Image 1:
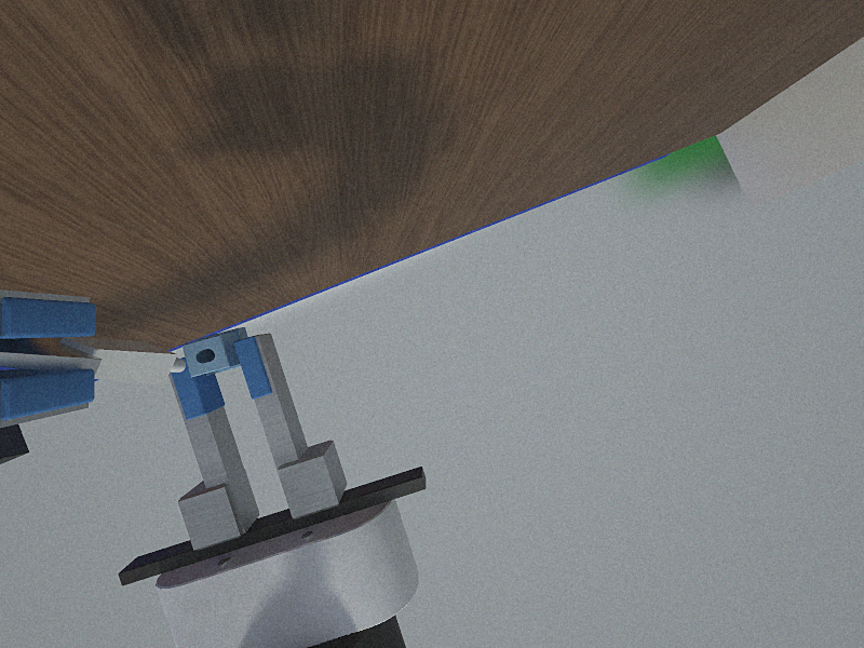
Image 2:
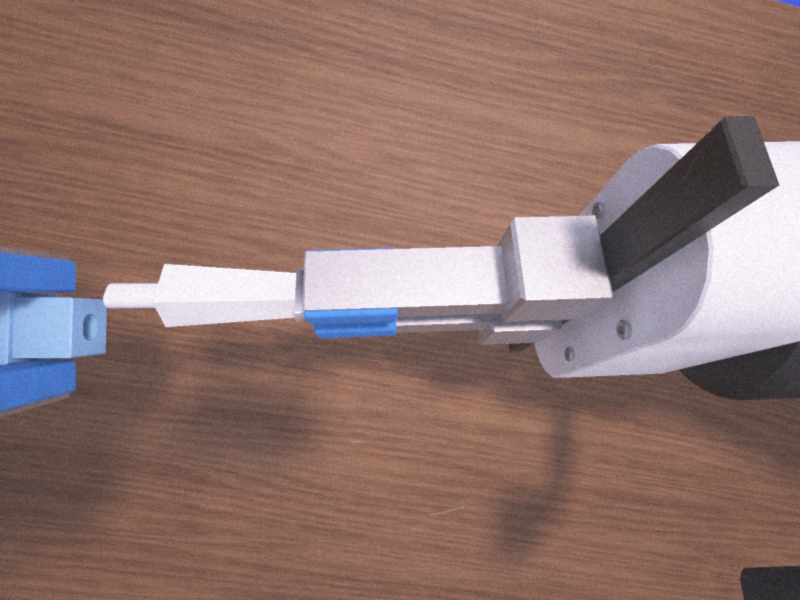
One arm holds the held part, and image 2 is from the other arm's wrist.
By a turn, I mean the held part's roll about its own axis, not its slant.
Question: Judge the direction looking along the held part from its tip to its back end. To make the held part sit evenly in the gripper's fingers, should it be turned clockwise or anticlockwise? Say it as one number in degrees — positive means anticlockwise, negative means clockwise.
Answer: -20
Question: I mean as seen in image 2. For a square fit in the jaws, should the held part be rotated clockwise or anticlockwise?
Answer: anticlockwise
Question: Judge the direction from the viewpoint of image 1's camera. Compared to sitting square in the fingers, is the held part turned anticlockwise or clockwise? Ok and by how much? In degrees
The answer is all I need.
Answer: 20° clockwise
